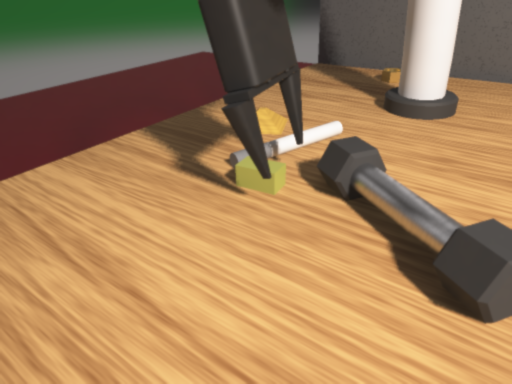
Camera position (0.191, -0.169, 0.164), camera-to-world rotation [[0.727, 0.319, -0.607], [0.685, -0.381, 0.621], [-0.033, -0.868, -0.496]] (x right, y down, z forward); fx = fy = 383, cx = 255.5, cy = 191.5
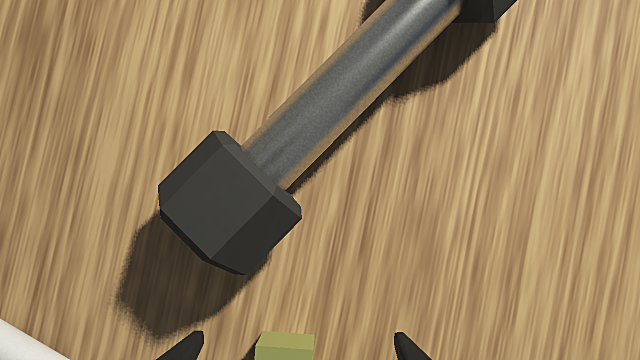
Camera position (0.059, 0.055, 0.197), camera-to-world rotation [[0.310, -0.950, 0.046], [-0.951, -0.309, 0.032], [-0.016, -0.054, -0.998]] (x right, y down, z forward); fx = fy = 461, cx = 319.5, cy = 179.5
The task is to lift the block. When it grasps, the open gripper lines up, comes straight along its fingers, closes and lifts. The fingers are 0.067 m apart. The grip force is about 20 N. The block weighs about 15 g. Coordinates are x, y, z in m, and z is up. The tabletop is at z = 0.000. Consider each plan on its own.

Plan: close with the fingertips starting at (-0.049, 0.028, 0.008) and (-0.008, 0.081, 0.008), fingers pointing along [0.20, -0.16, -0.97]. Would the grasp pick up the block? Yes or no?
No

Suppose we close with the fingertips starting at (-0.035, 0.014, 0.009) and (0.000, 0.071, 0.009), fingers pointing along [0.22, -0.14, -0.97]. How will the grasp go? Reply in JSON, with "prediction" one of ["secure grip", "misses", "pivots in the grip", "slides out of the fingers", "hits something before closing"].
{"prediction": "secure grip"}

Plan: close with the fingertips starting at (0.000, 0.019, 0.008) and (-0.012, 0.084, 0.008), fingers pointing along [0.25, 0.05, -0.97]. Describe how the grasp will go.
It's held firmly, and lifts cleanly.

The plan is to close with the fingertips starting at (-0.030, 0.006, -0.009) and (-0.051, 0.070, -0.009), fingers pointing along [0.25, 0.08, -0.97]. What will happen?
A finger hits the marker on the way in.

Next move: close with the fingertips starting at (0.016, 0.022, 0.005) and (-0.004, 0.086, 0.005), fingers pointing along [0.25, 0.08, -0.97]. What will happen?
It's held firmly, and lifts cleanly.

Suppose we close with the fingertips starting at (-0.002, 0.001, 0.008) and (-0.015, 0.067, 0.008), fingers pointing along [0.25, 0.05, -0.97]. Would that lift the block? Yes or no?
Yes

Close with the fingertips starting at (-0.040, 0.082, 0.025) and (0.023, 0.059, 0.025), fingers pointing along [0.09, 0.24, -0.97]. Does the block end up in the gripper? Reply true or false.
false

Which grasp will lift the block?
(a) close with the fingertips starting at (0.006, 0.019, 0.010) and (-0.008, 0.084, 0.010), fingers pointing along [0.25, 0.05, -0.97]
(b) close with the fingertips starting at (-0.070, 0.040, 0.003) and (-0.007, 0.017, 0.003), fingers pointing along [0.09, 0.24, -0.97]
(a)
